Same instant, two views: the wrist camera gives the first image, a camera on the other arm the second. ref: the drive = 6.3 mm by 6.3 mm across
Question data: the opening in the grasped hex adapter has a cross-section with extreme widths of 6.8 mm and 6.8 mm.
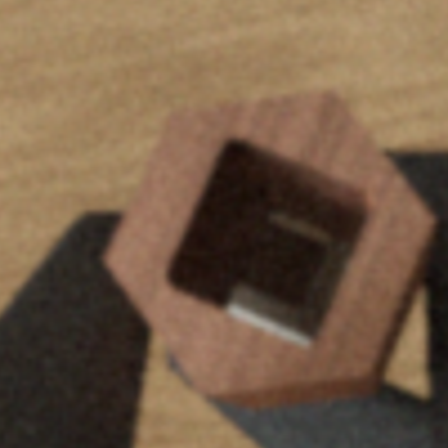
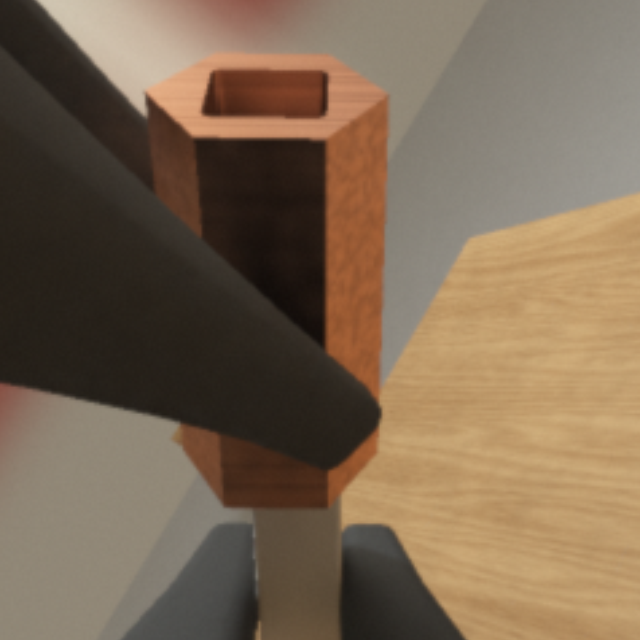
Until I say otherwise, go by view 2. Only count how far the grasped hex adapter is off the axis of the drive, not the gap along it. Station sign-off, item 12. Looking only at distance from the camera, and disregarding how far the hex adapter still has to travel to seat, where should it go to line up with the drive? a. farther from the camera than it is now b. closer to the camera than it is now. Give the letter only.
a
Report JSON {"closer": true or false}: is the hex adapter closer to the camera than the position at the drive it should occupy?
{"closer": true}
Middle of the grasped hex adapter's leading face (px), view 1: [302, 292]
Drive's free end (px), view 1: [282, 263]
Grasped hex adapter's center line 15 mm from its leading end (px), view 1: [285, 265]
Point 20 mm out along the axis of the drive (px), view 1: [254, 219]
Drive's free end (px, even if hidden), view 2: [296, 443]
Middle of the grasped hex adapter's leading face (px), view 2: [280, 454]
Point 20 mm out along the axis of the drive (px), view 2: [288, 183]
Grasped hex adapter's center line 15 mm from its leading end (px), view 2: [273, 265]
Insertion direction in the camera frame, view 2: [-0.02, 0.78, 0.63]
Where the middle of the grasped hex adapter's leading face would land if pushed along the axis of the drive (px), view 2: [281, 458]
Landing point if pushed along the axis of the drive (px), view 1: [302, 292]
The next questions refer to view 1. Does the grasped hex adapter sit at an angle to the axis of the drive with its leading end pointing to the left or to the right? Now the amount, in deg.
0°
